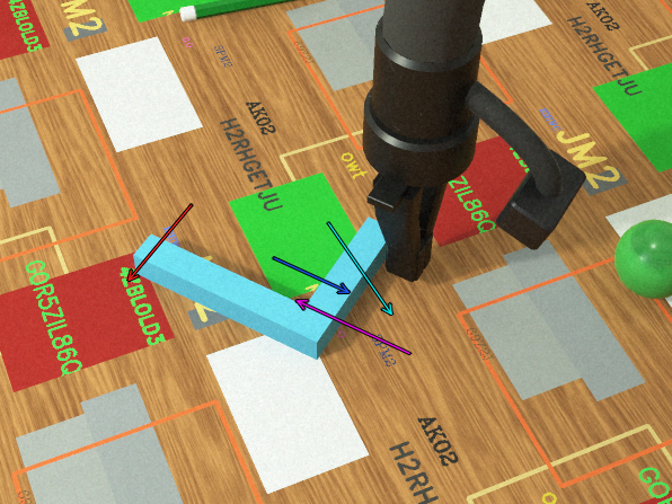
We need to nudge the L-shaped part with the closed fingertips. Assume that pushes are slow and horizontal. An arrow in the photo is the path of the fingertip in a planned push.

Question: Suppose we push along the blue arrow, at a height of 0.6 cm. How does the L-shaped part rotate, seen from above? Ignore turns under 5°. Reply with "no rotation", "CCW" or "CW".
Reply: CW
